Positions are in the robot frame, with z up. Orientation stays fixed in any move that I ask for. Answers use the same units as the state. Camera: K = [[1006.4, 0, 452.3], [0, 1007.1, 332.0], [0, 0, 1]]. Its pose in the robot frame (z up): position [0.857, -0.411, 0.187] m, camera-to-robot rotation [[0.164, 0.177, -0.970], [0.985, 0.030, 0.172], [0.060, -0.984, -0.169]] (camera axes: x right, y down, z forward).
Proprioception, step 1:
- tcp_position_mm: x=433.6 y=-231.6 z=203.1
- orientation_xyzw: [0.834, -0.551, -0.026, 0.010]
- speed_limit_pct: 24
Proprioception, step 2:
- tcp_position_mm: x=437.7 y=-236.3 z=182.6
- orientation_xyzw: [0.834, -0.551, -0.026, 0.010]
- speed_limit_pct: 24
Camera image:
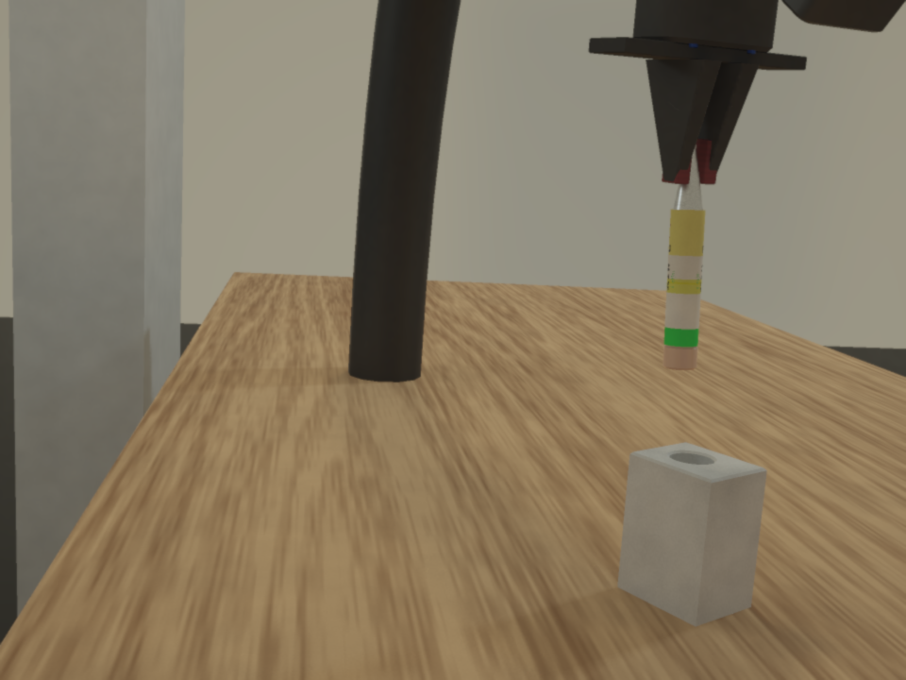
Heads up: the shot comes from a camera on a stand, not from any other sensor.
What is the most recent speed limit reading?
24%

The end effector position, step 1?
x=433.6 y=-231.6 z=203.1

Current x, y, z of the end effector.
x=437.7 y=-236.3 z=182.6
